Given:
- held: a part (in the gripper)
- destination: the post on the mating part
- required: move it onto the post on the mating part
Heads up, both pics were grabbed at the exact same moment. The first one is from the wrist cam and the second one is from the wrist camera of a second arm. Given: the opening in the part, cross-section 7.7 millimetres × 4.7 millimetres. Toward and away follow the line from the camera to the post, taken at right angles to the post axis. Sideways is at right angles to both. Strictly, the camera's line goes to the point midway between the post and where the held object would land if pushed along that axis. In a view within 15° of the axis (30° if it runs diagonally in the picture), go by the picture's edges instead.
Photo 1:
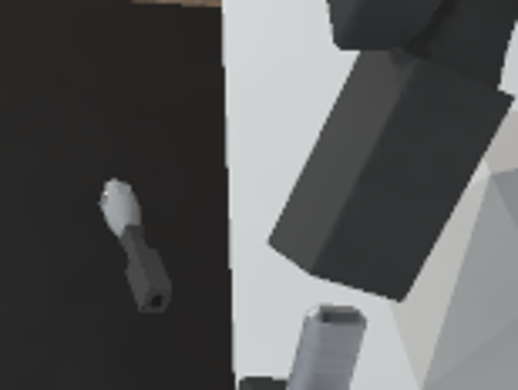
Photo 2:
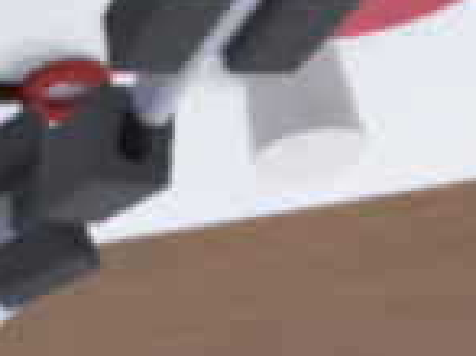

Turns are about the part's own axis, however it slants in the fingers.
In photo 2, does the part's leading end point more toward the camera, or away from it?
toward
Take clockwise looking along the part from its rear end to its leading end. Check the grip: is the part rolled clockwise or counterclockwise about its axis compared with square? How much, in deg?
counterclockwise, 15°
